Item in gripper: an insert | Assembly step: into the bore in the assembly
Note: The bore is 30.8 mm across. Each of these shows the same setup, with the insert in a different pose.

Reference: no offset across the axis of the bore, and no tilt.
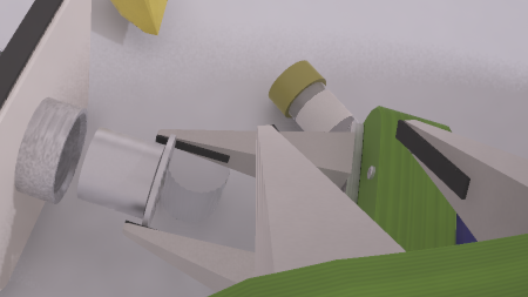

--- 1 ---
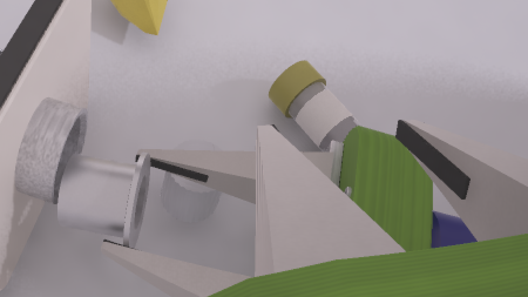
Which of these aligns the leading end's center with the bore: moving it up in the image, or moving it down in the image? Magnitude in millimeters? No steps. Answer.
up, 12.4 mm
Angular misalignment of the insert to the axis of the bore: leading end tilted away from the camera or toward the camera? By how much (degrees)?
away, 3°
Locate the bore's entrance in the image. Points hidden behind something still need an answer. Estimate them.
[70, 156]
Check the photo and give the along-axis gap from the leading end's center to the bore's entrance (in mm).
2.3 mm

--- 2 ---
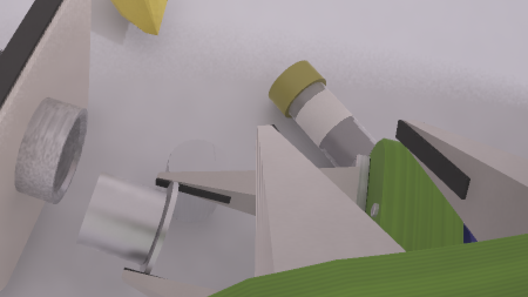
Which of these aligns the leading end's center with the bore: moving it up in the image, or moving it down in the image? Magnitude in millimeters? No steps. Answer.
up, 15.8 mm
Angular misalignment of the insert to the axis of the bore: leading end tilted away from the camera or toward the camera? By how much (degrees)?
toward, 7°
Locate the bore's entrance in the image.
[70, 156]
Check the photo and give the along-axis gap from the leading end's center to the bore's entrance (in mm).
12.9 mm

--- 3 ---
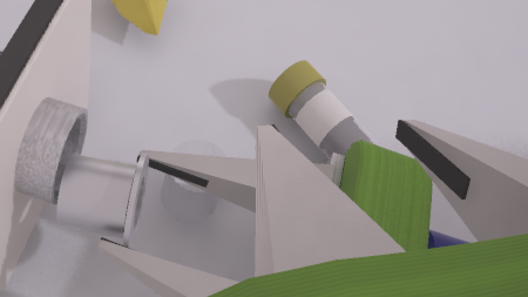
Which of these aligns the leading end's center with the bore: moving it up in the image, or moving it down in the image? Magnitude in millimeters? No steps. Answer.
up, 12.6 mm
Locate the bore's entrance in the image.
[70, 156]
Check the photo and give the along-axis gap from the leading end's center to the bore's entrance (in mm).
1.9 mm

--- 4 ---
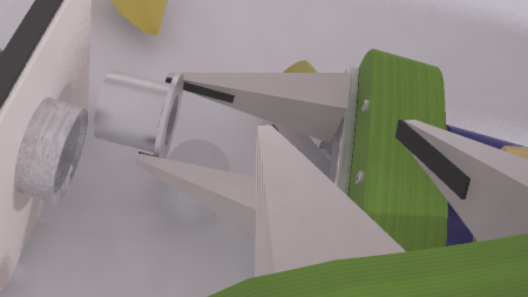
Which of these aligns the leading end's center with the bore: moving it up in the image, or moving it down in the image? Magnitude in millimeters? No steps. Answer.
down, 23.4 mm
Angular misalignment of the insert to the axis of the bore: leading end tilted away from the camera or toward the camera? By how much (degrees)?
away, 4°
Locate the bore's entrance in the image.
[70, 156]
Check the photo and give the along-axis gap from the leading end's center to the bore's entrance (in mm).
3.6 mm

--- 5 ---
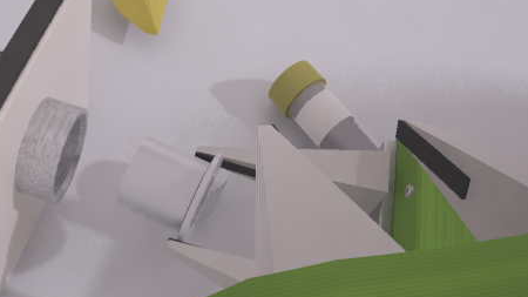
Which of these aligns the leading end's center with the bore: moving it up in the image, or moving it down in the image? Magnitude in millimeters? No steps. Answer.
down, 1.9 mm
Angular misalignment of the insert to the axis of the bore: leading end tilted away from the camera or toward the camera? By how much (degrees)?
away, 5°
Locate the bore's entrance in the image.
[70, 156]
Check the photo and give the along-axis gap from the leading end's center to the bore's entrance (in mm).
24.4 mm

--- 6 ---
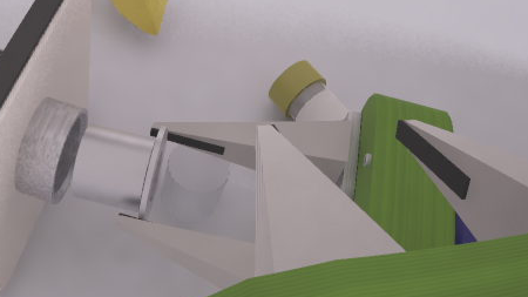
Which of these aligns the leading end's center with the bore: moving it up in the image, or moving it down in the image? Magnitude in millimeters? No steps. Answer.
0.0 mm
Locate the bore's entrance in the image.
[70, 156]
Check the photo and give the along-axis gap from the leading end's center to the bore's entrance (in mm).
5.1 mm

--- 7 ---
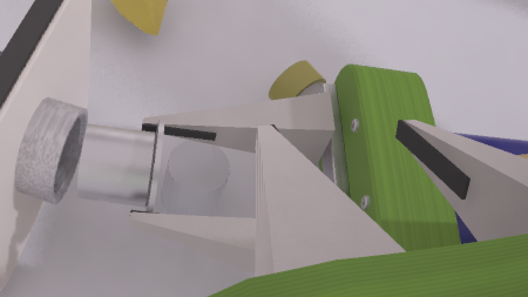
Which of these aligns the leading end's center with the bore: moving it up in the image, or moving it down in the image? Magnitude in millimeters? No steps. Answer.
up, 0.1 mm
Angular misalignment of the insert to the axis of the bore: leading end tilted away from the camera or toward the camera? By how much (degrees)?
toward, 5°
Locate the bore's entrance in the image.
[70, 156]
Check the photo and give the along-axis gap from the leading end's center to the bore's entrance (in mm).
5.1 mm
